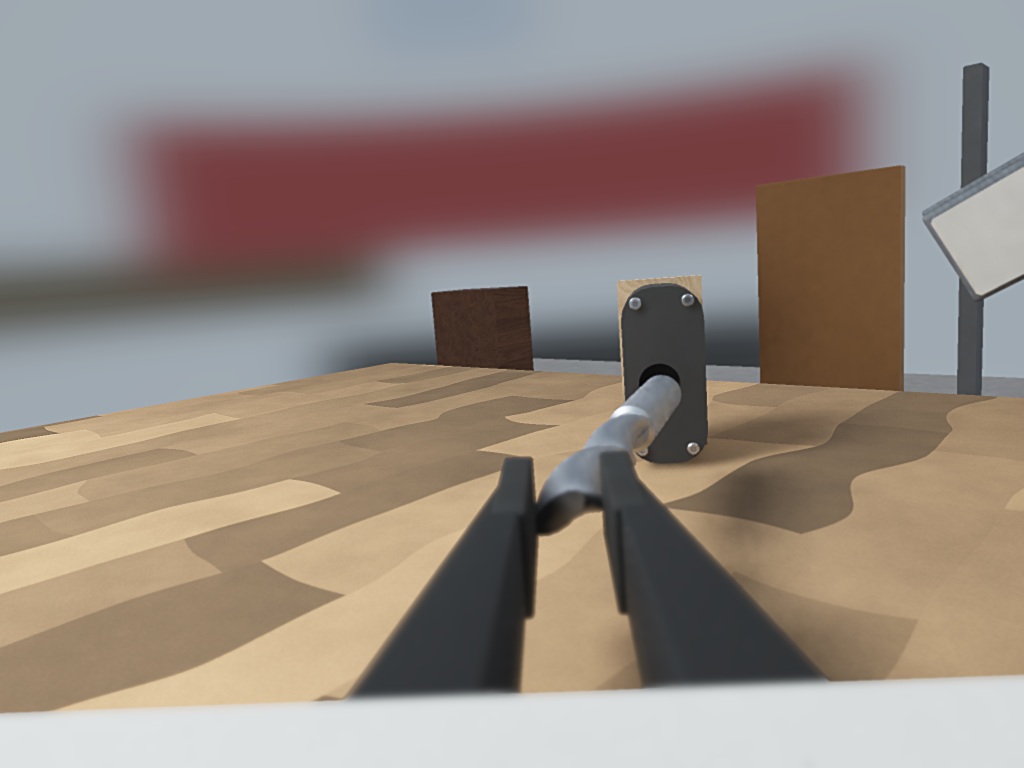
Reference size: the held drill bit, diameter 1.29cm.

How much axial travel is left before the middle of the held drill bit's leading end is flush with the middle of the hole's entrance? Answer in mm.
Can't tell exactly when looking along the axis: about 15 to 43 mm. A look from the side would settle it.

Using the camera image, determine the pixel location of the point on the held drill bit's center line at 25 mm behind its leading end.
[649, 408]

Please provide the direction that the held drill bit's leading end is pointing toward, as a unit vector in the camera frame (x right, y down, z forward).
[0.35, -0.17, 0.92]

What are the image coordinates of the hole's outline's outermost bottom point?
[658, 404]

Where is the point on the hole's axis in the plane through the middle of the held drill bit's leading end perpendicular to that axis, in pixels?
[661, 396]

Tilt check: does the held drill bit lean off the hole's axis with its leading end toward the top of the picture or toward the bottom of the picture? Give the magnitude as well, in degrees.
1 deg up

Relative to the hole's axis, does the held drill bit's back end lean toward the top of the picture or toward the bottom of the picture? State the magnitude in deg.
1 deg down

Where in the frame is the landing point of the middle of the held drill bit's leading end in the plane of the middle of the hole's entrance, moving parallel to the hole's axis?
[660, 381]

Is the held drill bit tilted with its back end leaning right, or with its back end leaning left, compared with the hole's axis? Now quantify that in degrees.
10 deg left

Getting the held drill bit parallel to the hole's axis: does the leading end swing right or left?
left

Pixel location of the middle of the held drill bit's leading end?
[662, 393]

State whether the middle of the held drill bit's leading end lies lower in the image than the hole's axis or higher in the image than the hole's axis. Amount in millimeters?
0.9 mm higher

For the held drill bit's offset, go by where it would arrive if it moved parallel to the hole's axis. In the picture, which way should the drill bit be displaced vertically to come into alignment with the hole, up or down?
Down

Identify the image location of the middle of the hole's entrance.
[659, 383]

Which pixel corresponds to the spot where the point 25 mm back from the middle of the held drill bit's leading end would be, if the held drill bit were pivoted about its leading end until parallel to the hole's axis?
[664, 408]

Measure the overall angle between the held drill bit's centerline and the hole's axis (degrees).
10
